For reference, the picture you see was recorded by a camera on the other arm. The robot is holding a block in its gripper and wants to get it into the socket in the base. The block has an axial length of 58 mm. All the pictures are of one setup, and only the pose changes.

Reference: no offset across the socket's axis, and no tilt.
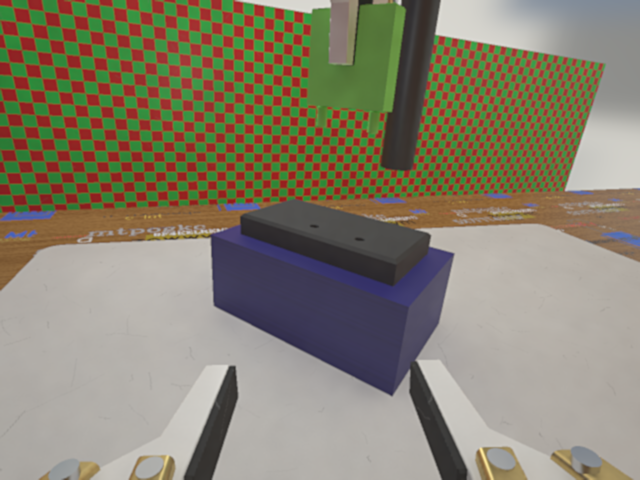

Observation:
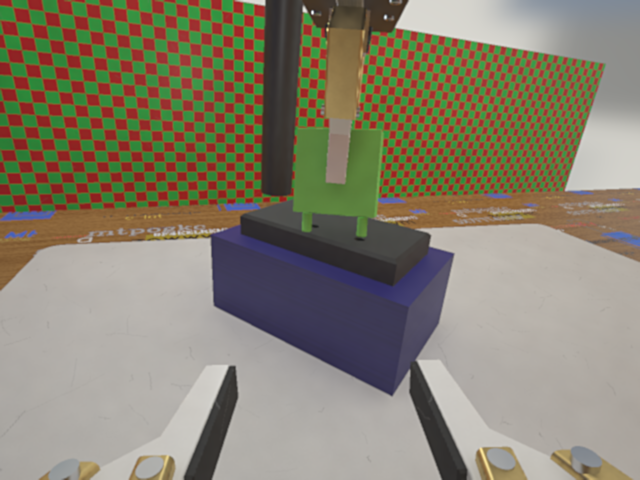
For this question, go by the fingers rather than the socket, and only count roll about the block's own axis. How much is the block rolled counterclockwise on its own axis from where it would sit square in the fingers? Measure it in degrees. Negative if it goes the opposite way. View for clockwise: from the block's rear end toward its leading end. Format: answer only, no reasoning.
-11

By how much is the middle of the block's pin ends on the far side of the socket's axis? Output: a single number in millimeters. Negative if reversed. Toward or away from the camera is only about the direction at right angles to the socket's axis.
-13.4

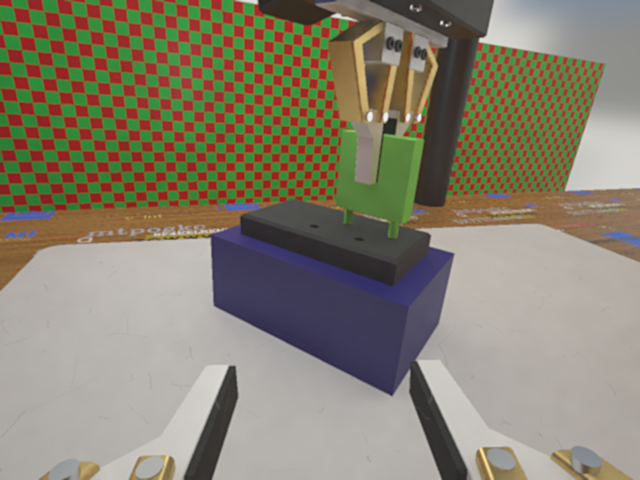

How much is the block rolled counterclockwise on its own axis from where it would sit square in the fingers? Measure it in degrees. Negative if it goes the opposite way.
+1

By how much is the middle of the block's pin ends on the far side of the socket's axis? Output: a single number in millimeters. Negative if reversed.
+6.7

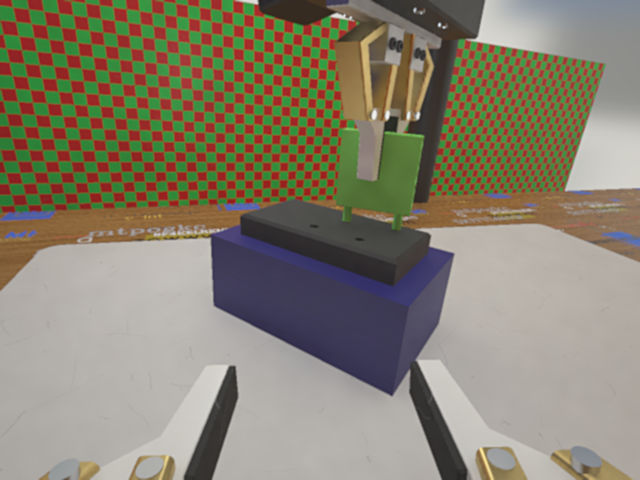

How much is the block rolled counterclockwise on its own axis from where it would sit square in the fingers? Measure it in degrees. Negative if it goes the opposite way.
+17

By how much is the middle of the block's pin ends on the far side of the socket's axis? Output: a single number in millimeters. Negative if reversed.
+15.0

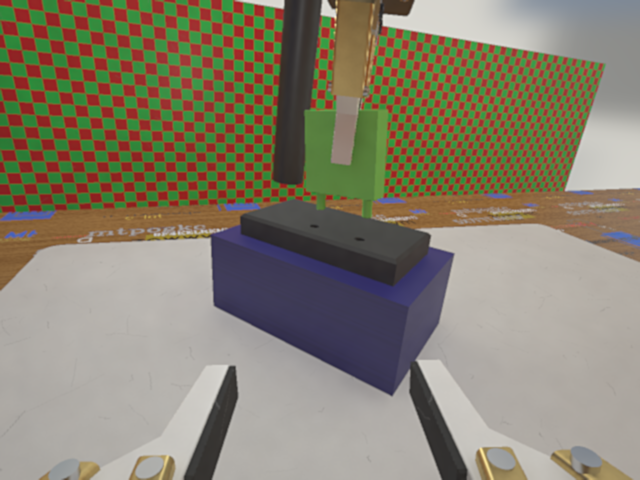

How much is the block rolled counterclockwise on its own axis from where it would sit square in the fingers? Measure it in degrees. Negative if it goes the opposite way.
-28

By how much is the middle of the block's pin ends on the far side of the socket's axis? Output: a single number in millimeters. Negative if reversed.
-1.1

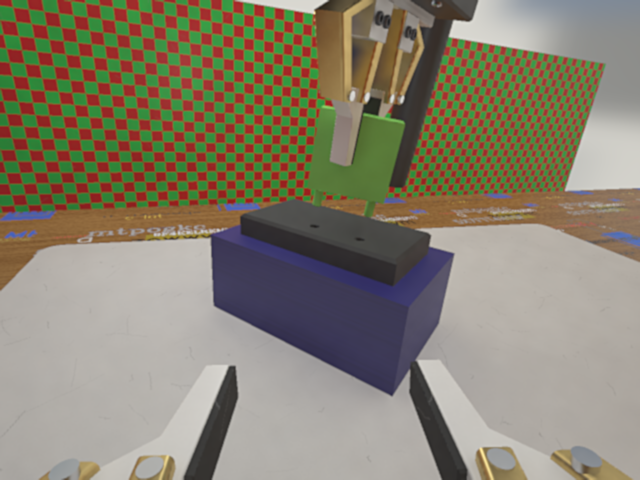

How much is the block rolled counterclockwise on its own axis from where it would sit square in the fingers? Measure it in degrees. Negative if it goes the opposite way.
+27

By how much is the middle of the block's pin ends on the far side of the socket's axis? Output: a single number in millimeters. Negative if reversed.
+8.0

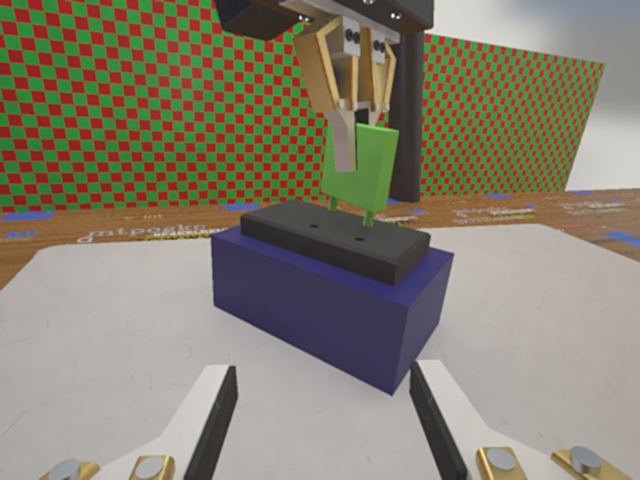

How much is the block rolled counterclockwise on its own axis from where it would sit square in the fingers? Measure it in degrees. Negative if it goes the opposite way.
-16

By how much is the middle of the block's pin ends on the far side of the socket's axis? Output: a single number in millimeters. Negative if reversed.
+16.3

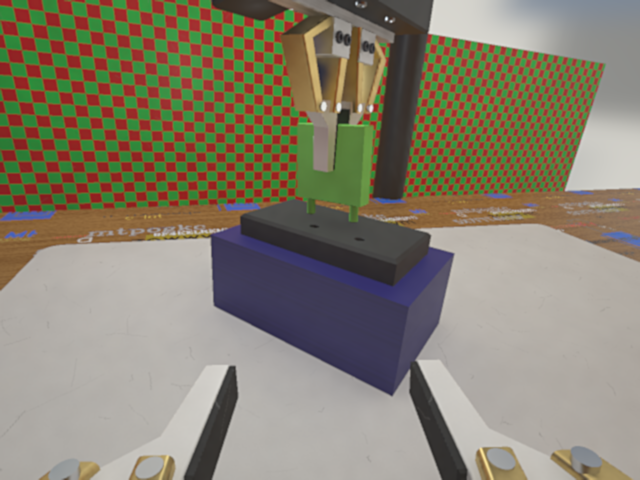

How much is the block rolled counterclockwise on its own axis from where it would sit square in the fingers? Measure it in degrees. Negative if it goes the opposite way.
0

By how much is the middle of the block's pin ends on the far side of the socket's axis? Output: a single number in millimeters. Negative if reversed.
+16.8
